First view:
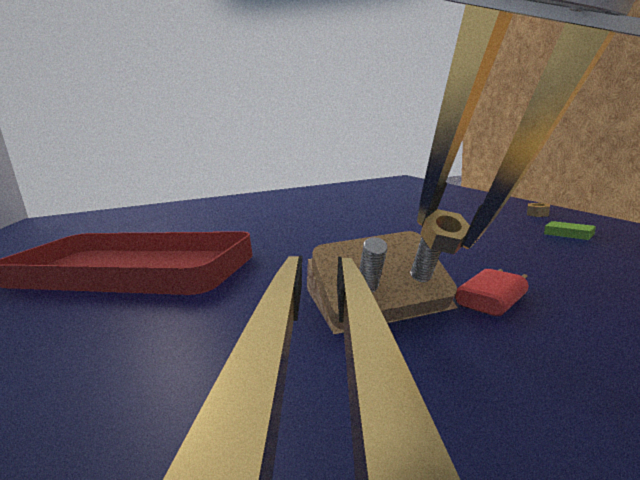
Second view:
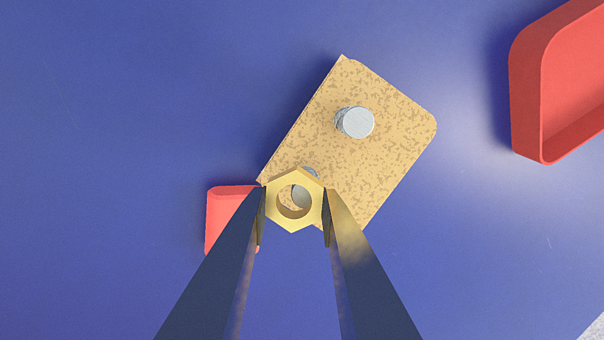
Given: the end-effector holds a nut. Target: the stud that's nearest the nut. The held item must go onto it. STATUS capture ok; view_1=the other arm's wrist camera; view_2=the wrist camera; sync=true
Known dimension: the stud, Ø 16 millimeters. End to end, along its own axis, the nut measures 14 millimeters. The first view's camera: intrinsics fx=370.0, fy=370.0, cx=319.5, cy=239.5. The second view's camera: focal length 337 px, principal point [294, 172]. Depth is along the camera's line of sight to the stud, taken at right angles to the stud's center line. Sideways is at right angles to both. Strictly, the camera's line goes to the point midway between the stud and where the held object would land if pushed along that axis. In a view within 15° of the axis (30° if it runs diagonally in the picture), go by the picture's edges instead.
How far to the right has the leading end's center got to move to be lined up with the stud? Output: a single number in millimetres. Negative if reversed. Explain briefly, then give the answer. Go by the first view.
Leading end at [442, 239], stud at [434, 235]
Gap along the axis ≈ 0.5 mm
Pushed straight on, it lands at [442, 239]
Its miss has a component of 8.5 px to the right
Scale that way ≈ 1.56 px/mm
Offset = 8.5 / 1.56 = 5.4 mm
Final answer: -5.4

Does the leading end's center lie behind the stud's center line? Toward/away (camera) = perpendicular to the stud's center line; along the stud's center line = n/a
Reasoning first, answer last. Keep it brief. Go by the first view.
The first view: leading end at [442, 239], stud at [434, 235]
The second view: leading end at [295, 194], stud at [306, 194]
Let g be the gap along the axis, d the offset away from the first view's camera, and s the offset to the right in the first view
s ≈ 5.4 mm
In the first view it looks -0.6 mm out along the axis: 0.78 g + 0.63 d - 0.01 s = -0.6
In the second view it looks -0.4 mm out along the axis: 0.25 g + 0.95 d + 0.17 s = -0.4
Solving: g = 0.5 mm, d = -1.5 mm
Final answer: no
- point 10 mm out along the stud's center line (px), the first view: [438, 224]
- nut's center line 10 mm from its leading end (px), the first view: [447, 227]
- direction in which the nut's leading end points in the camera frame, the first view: [-0.07, 0.72, 0.69]
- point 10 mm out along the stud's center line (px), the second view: [307, 199]
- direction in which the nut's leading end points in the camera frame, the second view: [0.04, -0.18, 0.98]
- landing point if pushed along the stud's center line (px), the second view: [295, 194]
